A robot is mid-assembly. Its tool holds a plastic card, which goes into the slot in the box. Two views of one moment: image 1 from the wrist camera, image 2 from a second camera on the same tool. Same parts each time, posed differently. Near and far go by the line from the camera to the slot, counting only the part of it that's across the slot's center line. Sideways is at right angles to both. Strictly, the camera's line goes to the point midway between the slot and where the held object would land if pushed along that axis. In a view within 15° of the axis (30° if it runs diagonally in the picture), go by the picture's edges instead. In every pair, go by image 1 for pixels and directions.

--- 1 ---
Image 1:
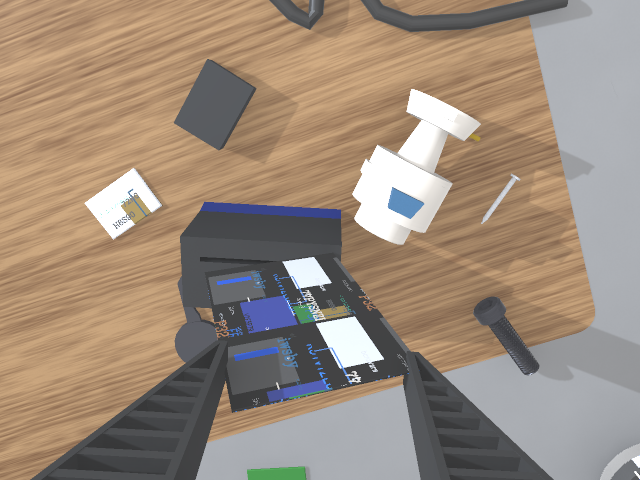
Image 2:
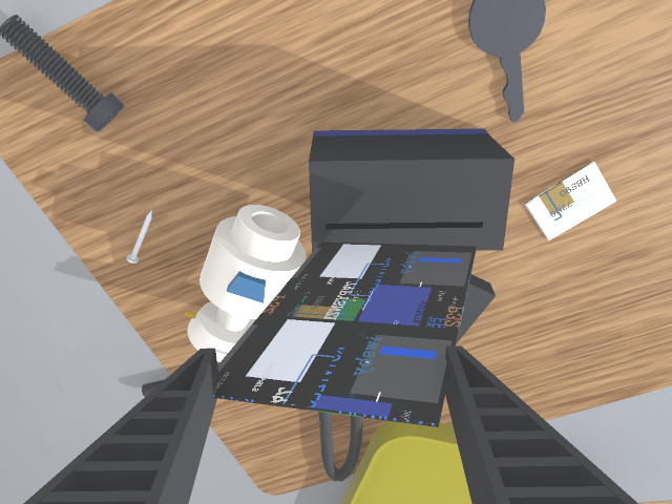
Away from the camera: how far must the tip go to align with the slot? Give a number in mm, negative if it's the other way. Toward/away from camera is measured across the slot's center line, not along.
5
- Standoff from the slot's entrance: 8 mm

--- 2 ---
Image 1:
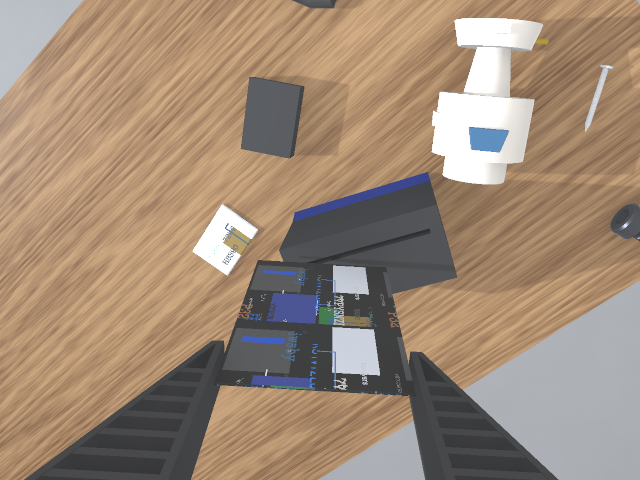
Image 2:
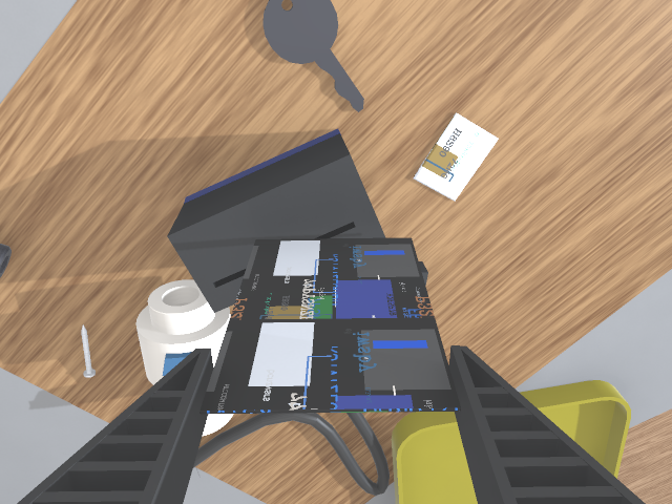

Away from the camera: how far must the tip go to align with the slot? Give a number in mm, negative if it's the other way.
-9

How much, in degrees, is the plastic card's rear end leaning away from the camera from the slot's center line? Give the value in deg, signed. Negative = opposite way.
-3
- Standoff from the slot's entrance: 5 mm

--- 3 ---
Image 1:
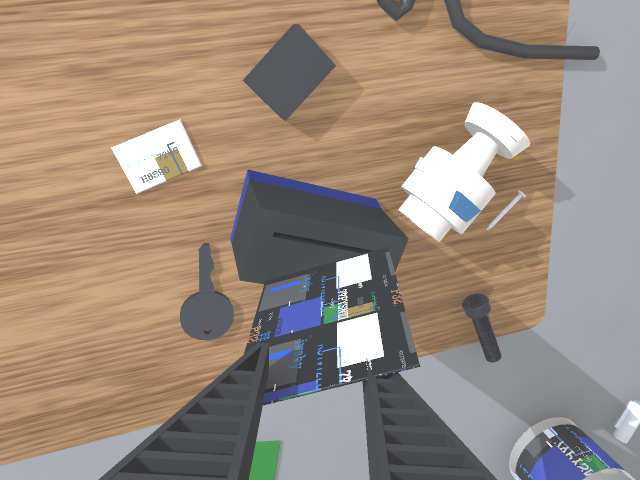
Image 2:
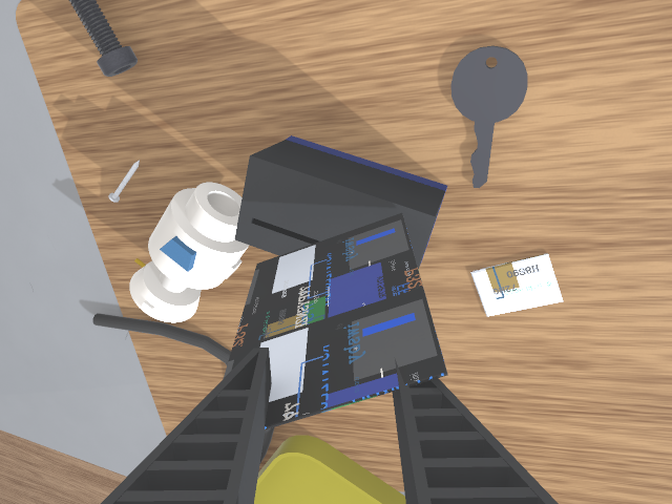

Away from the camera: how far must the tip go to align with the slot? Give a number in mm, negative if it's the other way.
-2

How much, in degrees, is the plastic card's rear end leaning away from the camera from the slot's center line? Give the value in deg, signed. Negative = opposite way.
-12
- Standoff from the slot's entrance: 7 mm

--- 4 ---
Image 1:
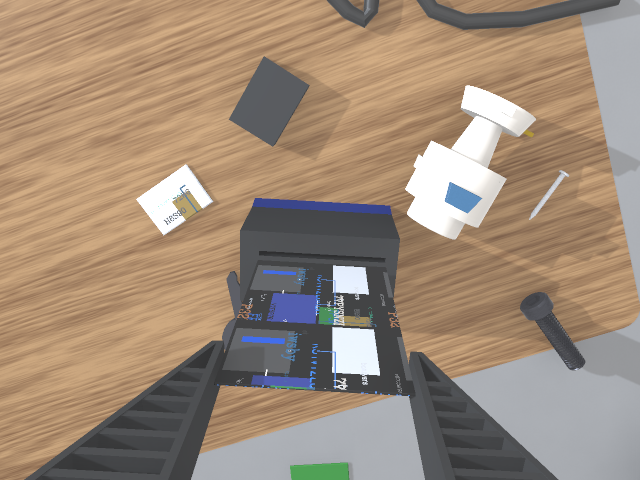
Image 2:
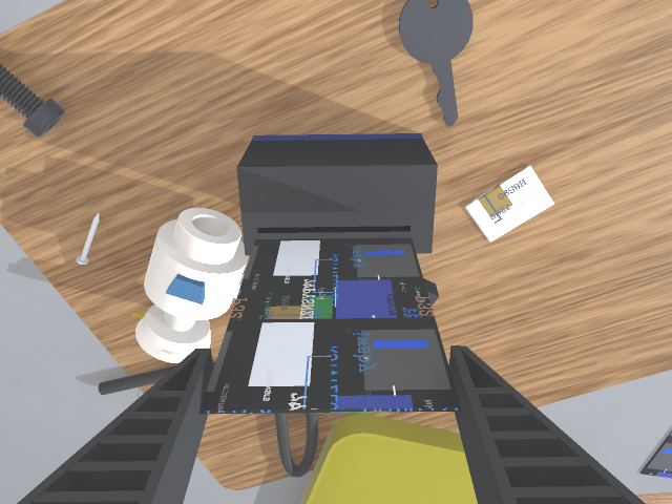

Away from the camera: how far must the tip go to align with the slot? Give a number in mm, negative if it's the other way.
0

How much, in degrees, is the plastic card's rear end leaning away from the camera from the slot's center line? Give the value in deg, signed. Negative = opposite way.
0
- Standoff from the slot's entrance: 9 mm

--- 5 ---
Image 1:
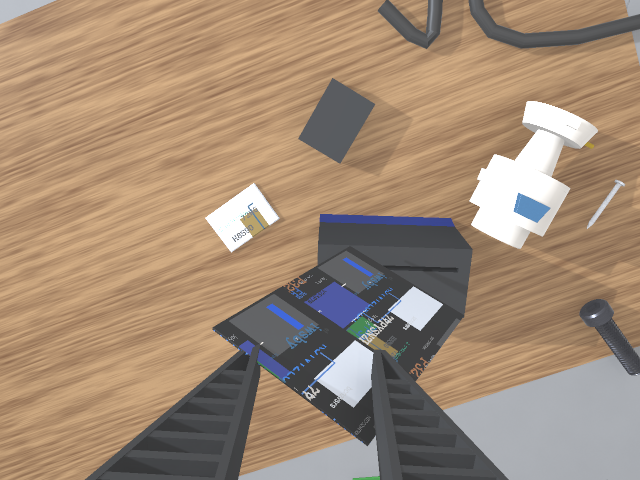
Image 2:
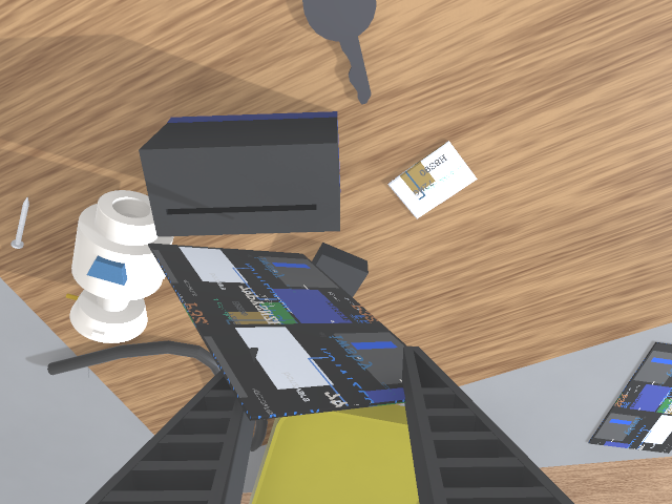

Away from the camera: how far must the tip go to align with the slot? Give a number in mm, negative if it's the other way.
4

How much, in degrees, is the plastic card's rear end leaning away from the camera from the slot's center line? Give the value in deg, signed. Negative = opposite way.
-11
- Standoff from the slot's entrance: 24 mm

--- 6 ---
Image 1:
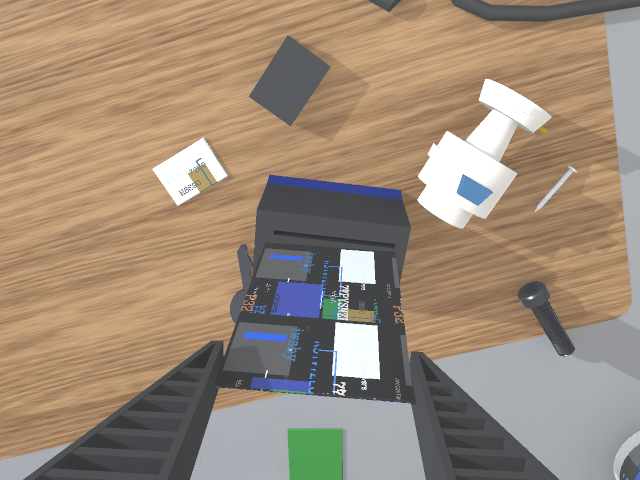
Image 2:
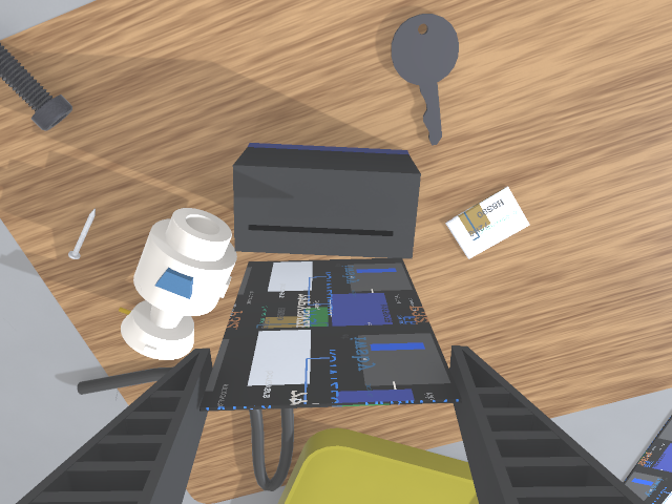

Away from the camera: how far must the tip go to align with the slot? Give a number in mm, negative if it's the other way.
5

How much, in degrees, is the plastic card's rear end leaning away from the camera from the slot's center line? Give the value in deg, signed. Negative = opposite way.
2
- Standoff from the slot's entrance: 19 mm
